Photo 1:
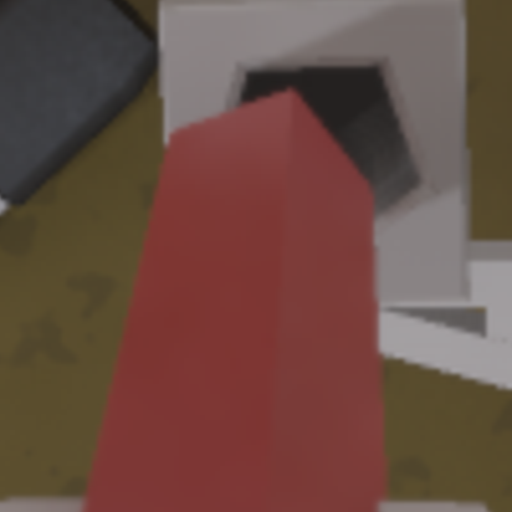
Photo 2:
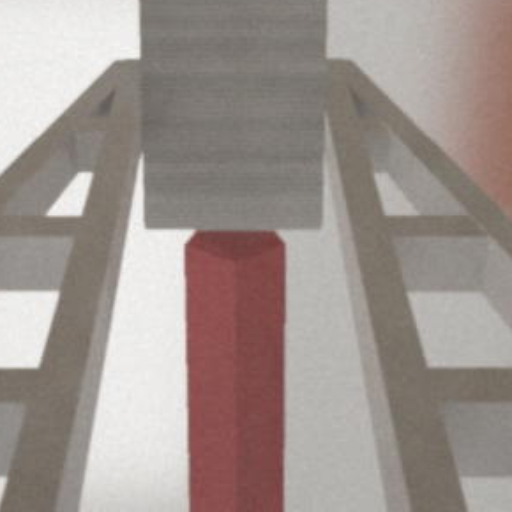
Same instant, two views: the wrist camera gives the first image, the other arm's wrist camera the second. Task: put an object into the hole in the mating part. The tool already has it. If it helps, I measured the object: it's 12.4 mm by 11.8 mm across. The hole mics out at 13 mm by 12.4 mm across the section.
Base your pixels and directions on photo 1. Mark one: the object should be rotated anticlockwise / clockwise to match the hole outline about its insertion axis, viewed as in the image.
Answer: clockwise
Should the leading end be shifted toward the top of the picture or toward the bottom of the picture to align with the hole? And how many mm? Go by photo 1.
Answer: 0.3 mm up
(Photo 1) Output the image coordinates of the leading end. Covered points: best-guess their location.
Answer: [262, 187]
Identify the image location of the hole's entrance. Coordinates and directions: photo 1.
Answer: [316, 157]
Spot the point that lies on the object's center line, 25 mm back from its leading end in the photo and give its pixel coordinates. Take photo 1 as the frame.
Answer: [250, 316]
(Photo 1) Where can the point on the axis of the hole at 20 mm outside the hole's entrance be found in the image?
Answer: [313, 248]
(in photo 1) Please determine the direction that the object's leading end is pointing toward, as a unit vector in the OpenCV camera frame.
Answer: [0.04, -0.30, 0.95]
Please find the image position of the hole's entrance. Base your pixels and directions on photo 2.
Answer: [233, 195]
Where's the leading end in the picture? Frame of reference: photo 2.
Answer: [234, 229]
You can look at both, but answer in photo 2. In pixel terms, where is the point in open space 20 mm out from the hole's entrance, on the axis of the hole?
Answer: [233, 345]
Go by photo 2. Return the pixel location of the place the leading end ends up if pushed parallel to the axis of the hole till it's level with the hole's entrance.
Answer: [234, 184]
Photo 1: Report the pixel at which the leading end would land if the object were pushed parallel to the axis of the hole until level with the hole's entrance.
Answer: [264, 162]
